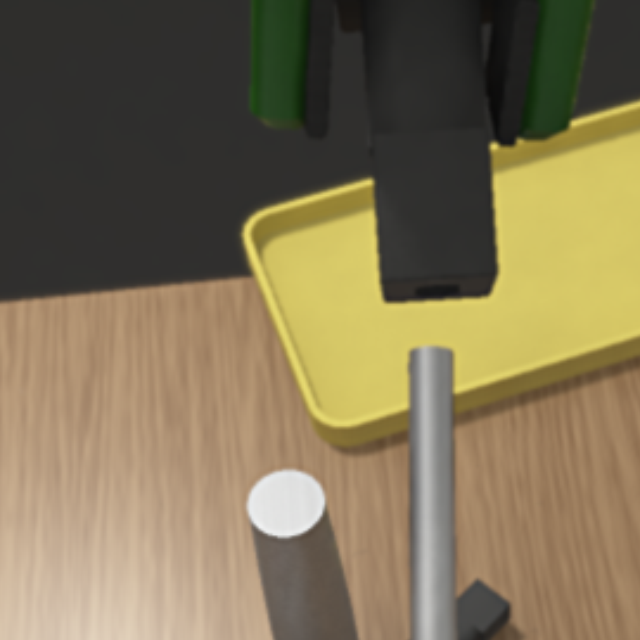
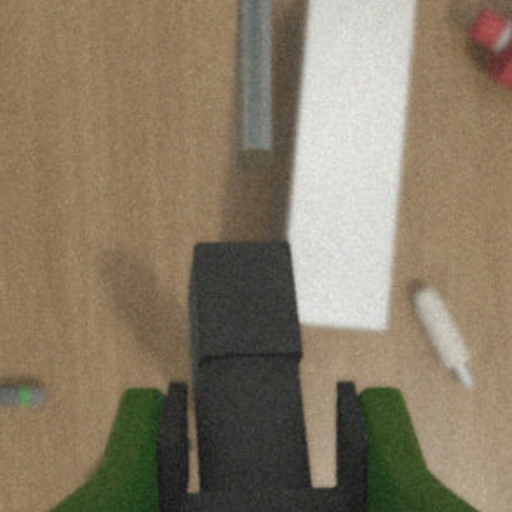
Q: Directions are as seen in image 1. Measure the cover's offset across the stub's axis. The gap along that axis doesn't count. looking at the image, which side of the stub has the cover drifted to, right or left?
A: right

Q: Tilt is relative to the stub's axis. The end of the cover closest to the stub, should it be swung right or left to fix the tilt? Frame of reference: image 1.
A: It should be swung left.

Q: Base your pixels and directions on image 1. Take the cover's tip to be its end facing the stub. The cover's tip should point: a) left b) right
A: a

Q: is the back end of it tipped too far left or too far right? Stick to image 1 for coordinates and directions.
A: left

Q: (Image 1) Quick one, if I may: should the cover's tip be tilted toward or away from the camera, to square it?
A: Toward

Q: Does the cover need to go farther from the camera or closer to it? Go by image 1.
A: Closer to the camera, by 9.3 mm.

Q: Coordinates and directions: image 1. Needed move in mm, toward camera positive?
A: 9.3 mm
